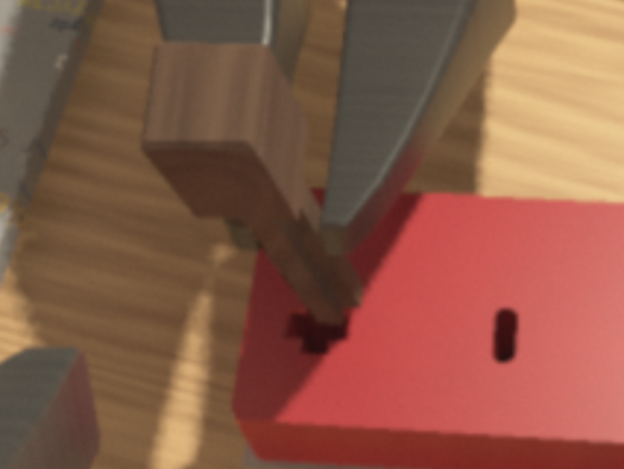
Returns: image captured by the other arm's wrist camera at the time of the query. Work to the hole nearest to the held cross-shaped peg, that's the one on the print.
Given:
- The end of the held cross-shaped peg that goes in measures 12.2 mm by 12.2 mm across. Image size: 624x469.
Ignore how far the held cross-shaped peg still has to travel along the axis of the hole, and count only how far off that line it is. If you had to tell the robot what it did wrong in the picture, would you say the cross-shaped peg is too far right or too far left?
I'd say it's too far right.

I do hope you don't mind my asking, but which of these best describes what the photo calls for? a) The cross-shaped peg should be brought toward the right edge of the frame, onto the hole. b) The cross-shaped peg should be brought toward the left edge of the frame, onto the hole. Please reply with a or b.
b

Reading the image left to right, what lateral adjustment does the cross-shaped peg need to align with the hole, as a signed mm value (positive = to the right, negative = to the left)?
-5.2 mm

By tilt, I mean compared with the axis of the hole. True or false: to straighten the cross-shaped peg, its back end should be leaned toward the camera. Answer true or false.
false

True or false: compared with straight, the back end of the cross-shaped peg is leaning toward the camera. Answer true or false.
true

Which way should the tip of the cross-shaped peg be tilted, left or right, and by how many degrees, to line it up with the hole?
Left, 6 degrees

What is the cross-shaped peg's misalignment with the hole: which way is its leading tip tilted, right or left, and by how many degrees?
Right, 6 degrees

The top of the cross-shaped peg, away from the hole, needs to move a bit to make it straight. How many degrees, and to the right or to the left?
6° to the right

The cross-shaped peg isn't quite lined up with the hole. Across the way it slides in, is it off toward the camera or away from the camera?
away
